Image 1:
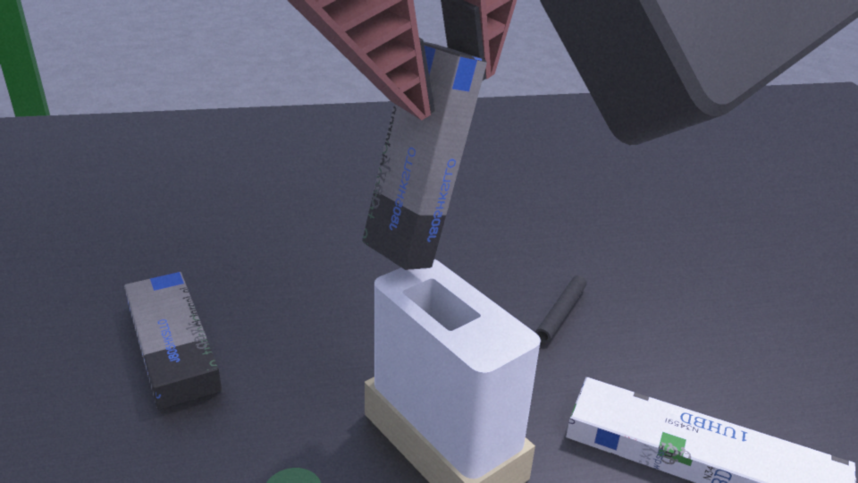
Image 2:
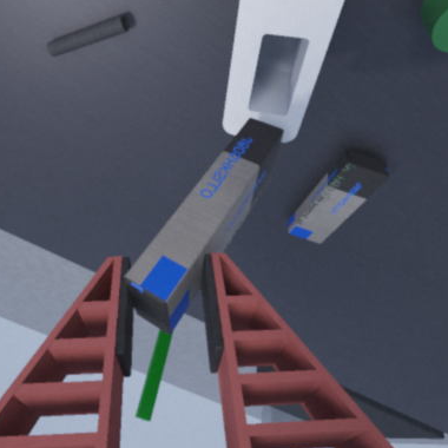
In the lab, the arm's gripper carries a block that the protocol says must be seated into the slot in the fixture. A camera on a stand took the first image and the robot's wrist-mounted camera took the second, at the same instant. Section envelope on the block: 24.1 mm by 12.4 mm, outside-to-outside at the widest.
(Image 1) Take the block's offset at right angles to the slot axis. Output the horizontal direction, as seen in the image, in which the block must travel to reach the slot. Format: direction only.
right
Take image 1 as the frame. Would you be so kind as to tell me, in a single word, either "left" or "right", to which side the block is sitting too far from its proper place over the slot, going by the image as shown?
left
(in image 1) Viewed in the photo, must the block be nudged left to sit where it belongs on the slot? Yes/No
No
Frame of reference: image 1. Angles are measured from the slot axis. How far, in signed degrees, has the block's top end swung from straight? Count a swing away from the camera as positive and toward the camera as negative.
+16°
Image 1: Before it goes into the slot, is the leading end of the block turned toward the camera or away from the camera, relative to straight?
toward
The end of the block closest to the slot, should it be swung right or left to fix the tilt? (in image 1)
It should be swung right.
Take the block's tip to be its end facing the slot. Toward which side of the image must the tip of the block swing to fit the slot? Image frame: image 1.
Right
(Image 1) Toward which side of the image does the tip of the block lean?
Left
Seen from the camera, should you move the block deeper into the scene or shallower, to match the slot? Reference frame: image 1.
Shallower
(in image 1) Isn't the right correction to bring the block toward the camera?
Yes
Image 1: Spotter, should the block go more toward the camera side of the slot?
Yes
